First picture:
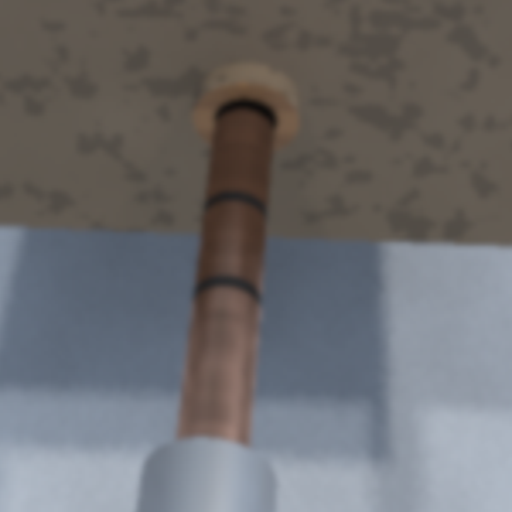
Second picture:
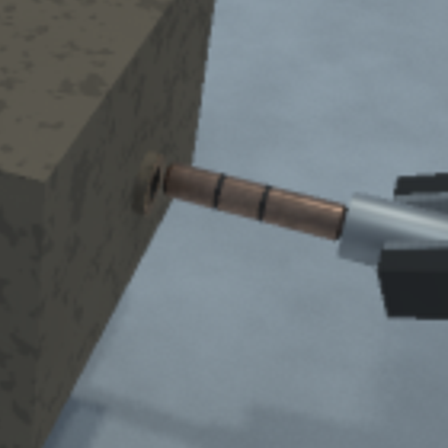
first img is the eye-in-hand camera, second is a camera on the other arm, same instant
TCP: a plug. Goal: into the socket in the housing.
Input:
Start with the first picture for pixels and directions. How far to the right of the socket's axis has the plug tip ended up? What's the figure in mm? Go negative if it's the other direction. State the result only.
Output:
-0.1
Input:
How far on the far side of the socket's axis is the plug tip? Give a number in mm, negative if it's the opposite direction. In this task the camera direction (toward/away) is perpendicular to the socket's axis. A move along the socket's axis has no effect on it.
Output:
-2.1
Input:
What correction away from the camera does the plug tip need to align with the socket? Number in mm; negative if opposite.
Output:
2.1
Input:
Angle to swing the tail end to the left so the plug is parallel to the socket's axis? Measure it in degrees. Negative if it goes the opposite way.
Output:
-1
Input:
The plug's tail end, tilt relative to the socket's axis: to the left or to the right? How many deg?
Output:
Left, 1°
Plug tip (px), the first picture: (244, 123)
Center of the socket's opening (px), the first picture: (246, 119)
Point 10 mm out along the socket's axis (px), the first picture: (238, 218)
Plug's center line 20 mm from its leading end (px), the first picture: (222, 340)
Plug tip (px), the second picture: (166, 178)
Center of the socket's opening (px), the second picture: (154, 185)
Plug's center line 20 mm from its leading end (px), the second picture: (283, 208)
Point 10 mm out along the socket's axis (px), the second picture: (210, 199)
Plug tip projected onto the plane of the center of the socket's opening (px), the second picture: (155, 175)
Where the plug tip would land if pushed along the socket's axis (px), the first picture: (245, 105)
